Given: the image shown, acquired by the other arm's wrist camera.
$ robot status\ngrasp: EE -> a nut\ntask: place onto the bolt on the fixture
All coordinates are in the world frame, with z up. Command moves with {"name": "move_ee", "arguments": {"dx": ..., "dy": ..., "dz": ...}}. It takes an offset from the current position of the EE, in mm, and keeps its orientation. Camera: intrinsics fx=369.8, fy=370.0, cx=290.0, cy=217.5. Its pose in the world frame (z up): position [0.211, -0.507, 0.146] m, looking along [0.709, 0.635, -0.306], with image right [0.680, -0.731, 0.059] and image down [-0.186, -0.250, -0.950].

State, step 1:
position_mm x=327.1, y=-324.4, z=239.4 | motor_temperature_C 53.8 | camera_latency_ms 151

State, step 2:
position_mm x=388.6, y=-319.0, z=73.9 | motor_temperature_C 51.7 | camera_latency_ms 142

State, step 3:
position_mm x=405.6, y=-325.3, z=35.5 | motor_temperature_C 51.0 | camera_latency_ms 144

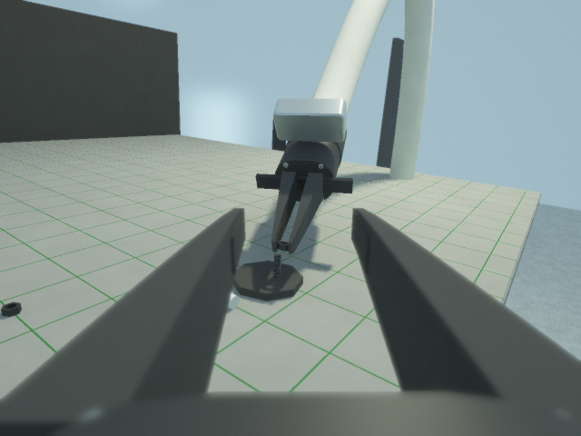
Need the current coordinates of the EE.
x=405.6, y=-325.3, z=35.5
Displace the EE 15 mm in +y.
{"name": "move_ee", "arguments": {"dx": 0.0, "dy": 15.0, "dz": 0.0}}
